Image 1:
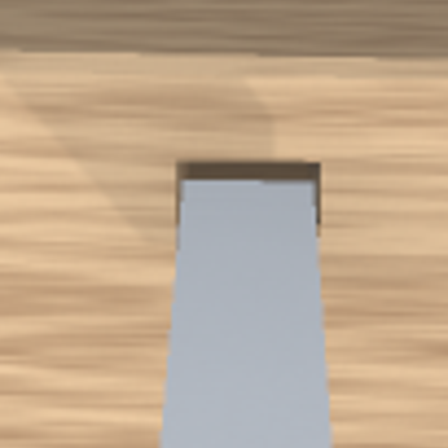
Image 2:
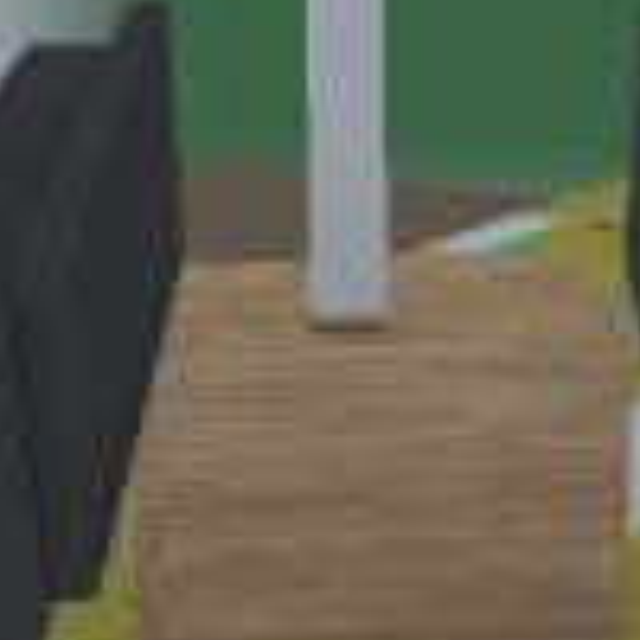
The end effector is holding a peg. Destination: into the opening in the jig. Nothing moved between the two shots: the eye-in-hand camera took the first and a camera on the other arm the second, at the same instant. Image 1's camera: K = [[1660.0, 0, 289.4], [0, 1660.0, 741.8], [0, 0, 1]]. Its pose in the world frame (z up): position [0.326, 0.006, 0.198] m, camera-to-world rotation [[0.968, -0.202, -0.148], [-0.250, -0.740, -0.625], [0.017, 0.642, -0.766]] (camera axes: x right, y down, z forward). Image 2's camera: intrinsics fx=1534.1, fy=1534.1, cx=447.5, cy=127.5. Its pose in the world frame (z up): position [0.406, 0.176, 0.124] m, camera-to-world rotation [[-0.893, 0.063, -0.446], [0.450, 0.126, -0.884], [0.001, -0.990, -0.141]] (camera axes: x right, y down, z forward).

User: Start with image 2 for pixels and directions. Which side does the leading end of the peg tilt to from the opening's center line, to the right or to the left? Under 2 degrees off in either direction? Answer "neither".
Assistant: neither
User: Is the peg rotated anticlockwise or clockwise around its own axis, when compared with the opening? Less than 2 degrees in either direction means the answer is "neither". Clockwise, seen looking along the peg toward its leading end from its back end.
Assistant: neither
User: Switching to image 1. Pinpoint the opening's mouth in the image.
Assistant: (247, 231)
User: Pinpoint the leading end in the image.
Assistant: (247, 243)
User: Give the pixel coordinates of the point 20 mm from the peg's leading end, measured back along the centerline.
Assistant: (247, 349)
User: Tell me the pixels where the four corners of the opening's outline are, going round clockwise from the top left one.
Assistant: (174, 159), (321, 161), (316, 299), (177, 297)
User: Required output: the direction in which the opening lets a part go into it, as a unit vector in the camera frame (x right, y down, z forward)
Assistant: [-0.02, -0.64, 0.77]
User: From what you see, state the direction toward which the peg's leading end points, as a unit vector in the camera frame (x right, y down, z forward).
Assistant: [-0.02, -0.64, 0.77]
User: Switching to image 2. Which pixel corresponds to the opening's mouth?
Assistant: (348, 324)
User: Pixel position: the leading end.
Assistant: (348, 308)
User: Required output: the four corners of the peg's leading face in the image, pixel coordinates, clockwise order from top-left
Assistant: (311, 302), (376, 299), (386, 315), (318, 319)
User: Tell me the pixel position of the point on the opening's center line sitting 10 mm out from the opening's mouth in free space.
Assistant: (347, 265)
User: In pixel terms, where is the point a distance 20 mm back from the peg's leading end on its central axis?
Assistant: (347, 189)
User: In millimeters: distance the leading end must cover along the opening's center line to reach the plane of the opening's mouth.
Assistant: 2.6 mm
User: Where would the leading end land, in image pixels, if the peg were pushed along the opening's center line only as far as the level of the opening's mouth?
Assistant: (348, 324)
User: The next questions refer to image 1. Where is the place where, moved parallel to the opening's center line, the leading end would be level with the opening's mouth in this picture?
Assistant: (247, 231)
